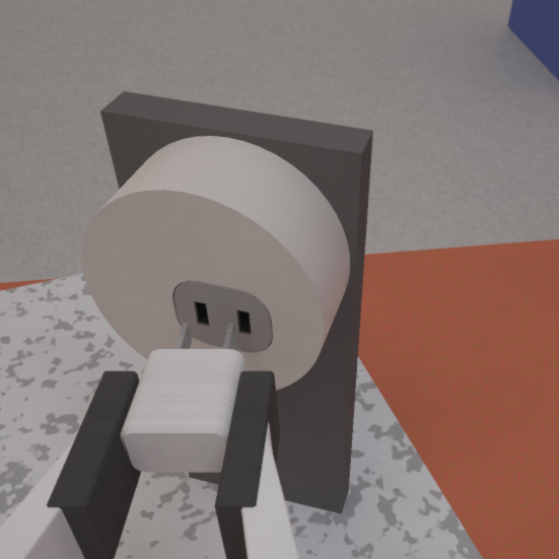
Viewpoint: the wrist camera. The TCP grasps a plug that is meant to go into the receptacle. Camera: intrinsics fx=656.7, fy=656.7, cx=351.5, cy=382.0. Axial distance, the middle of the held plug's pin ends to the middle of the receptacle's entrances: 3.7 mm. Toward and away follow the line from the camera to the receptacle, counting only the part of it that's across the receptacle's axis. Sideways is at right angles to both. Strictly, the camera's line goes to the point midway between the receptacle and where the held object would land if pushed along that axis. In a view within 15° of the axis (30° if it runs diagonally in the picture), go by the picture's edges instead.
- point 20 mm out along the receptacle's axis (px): [194, 366]
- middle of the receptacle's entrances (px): [222, 318]

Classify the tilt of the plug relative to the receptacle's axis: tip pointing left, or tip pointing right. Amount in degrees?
10 degrees left

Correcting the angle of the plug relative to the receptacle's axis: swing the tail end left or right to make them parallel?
left

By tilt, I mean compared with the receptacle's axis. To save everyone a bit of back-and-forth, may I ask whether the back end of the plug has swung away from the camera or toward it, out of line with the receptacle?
Toward

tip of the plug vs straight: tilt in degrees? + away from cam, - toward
+11°
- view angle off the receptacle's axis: 48 degrees
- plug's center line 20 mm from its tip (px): [197, 378]
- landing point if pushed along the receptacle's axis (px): [215, 322]
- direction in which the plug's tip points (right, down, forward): [0.00, -0.66, 0.75]
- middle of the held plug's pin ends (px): [210, 331]

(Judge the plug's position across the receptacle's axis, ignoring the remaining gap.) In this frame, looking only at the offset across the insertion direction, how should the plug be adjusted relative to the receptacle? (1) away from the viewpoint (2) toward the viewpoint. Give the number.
2

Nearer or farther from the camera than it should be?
farther

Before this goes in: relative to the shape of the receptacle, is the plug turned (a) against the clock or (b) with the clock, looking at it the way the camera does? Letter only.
a
